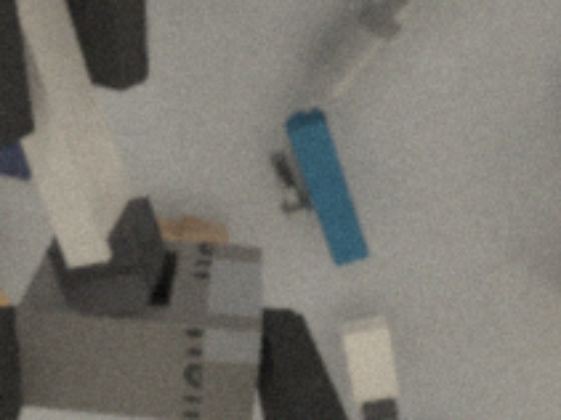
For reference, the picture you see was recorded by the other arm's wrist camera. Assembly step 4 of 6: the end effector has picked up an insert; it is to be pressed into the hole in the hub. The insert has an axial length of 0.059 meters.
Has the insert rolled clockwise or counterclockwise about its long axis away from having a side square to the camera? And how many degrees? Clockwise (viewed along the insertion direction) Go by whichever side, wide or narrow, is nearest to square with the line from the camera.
25 degrees clockwise
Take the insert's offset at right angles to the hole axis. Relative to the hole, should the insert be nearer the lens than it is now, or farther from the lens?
Farther
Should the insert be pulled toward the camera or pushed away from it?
pushed
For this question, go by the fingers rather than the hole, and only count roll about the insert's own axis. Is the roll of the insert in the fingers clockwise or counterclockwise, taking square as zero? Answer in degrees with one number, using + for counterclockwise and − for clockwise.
26
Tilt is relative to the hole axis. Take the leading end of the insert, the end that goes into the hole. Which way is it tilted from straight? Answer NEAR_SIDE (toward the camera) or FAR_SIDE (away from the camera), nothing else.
NEAR_SIDE
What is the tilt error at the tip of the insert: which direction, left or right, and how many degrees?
Right, 18°
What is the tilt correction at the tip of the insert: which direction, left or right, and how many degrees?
Left, 18°
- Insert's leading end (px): (125, 293)
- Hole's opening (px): (128, 273)
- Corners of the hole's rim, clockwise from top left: (95, 245), (177, 252), (166, 305), (74, 297)
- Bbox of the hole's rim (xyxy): [74, 245, 177, 305]
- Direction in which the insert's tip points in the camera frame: [0.28, 0.92, 0.28]
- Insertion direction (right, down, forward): [-0.04, 0.92, 0.40]
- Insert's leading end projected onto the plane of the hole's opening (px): (125, 304)
